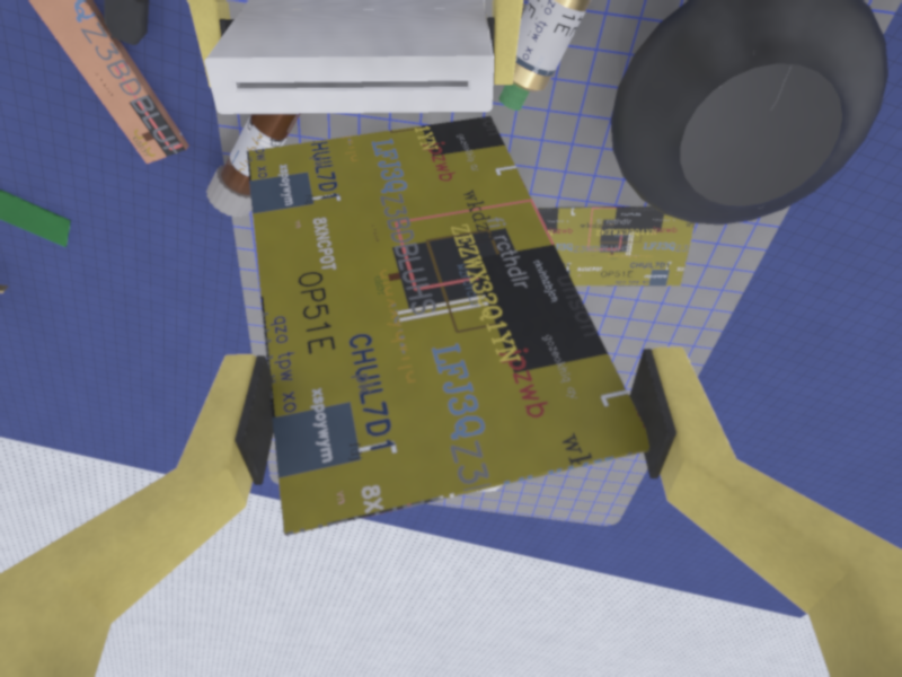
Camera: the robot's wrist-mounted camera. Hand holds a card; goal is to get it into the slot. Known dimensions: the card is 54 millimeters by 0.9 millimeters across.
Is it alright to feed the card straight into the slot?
No. Swing the card's rear end 16 deg to the left and 5 deg nearer to the camera, pivoting on its tip. Move the card 6.5 mm to the left and 2.0 mm nearer to the camera. Then guide it straight in.
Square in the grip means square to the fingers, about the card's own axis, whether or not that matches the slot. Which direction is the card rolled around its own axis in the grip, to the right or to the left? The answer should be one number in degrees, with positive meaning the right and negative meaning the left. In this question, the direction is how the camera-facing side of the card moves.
+1
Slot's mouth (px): (352, 85)
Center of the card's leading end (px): (372, 133)
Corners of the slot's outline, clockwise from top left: (238, 83), (464, 81), (464, 87), (240, 89)
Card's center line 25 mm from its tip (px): (394, 208)
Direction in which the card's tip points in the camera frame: [-0.24, -0.77, 0.59]
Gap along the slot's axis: 17.4 mm
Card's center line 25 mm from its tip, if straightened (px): (362, 192)
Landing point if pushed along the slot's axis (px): (377, 101)
